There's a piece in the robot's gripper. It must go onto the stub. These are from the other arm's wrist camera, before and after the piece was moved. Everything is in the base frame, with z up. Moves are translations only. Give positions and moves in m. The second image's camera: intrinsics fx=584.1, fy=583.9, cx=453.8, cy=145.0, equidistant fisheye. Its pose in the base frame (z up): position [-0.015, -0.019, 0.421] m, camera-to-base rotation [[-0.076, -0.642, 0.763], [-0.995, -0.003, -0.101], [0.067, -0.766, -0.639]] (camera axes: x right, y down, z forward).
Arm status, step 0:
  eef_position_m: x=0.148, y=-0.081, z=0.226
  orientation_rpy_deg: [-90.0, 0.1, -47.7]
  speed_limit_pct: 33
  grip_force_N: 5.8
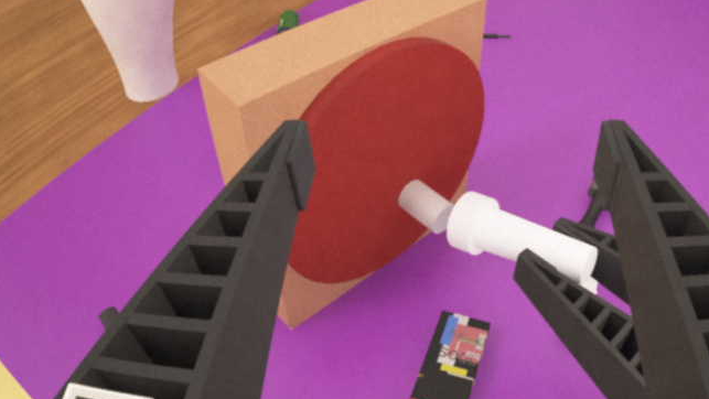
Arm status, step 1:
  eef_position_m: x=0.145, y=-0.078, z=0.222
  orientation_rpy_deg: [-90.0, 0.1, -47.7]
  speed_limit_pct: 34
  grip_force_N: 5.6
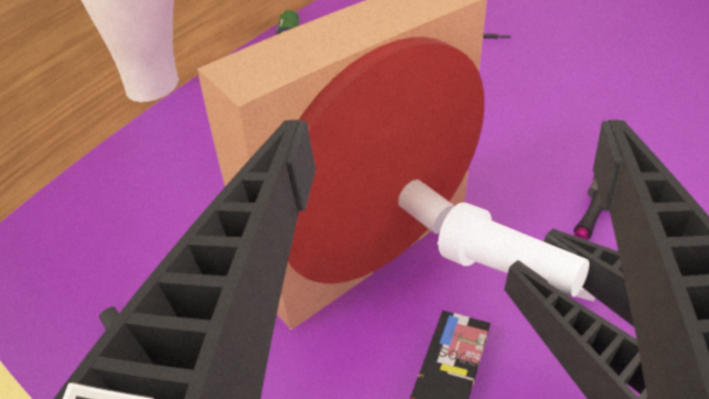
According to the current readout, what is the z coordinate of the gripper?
0.222 m
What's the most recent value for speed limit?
34%
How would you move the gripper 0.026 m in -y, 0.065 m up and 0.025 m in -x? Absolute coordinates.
x=0.120, y=-0.104, z=0.287
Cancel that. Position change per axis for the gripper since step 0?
x=-0.003, y=0.003, z=-0.004
